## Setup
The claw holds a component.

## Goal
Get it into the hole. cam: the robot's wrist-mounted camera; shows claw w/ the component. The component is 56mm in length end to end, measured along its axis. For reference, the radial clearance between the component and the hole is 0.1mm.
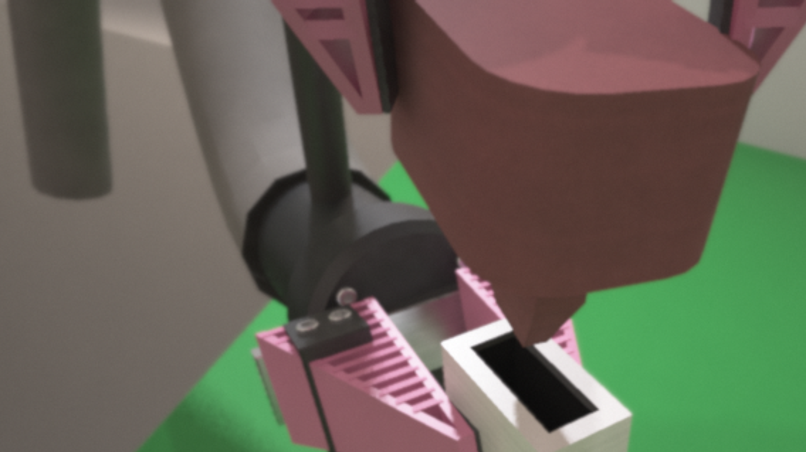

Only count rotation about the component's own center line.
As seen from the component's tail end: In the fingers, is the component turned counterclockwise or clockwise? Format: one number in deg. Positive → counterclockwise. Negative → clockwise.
24.6
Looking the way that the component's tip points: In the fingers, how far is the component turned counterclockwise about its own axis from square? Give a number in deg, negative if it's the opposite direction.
24.6
